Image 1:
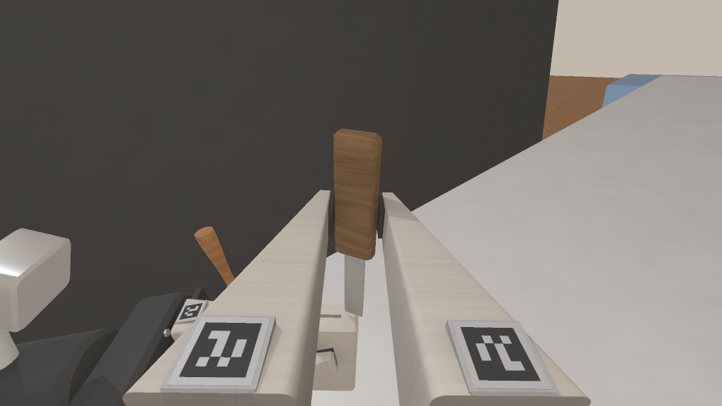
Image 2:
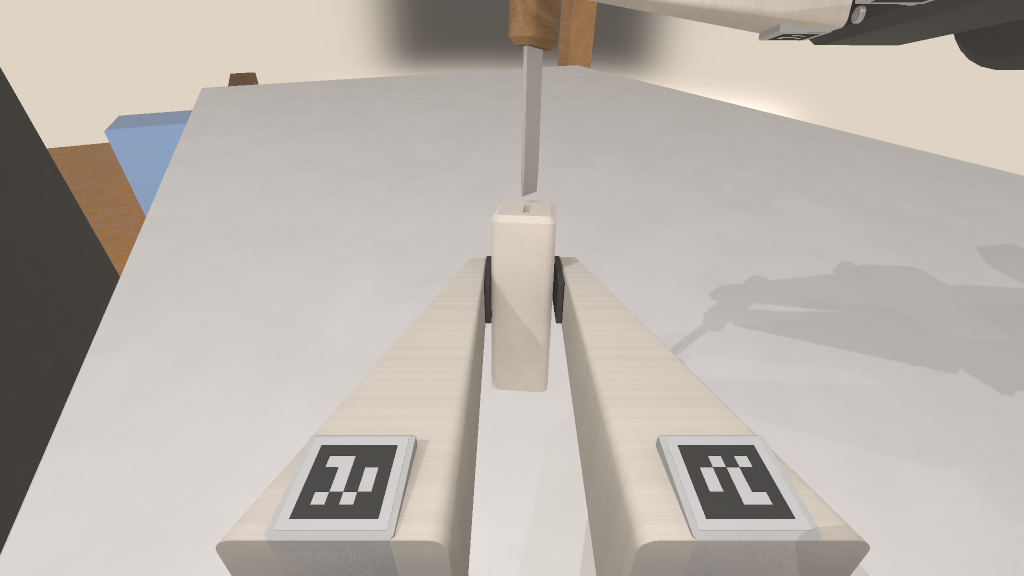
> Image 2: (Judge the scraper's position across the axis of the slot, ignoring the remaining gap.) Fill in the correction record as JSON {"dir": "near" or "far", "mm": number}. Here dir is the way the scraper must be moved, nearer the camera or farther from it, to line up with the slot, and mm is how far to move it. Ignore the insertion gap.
{"dir": "near", "mm": 13.8}

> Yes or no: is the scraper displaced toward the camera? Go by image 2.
No

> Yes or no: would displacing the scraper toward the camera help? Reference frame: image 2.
Yes
